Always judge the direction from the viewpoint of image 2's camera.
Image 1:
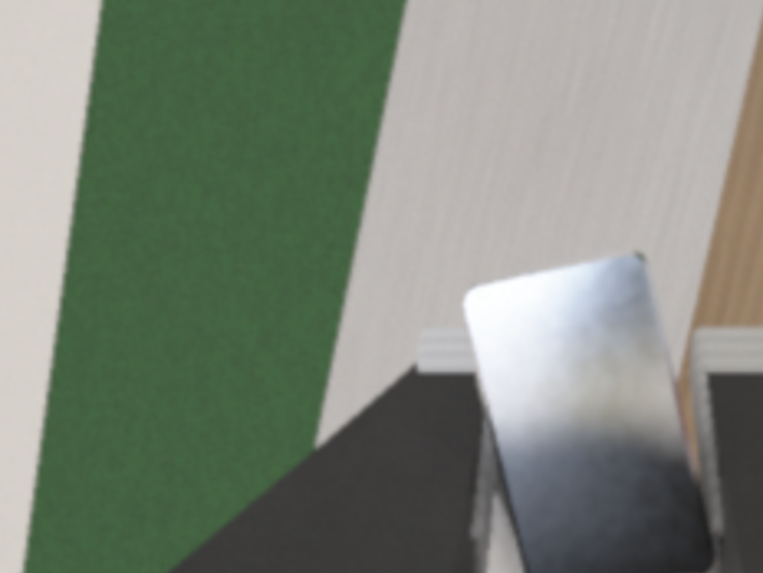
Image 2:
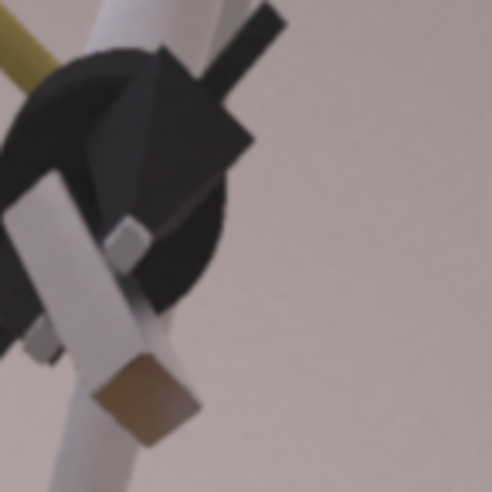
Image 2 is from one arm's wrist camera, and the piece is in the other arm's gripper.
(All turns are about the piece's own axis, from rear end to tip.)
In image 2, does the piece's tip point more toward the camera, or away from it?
toward
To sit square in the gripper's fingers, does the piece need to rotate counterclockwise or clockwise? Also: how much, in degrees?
13° counterclockwise
